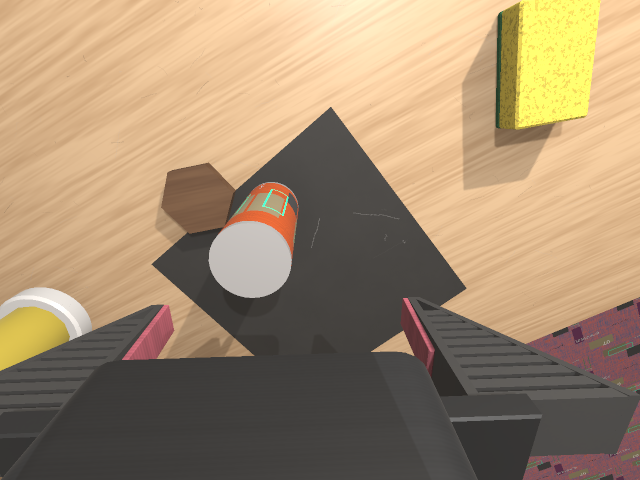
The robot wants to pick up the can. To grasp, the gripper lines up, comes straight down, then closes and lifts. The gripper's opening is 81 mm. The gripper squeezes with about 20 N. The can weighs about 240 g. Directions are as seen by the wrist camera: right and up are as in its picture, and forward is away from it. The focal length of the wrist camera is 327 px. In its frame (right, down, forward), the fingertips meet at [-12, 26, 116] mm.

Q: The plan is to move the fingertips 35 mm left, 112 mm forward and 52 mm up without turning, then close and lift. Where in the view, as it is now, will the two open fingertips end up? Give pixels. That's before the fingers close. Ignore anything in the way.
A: [194, 204] and [311, 202]

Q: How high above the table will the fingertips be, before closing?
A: 105 mm

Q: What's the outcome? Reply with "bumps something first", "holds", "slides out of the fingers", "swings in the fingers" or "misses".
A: slides out of the fingers
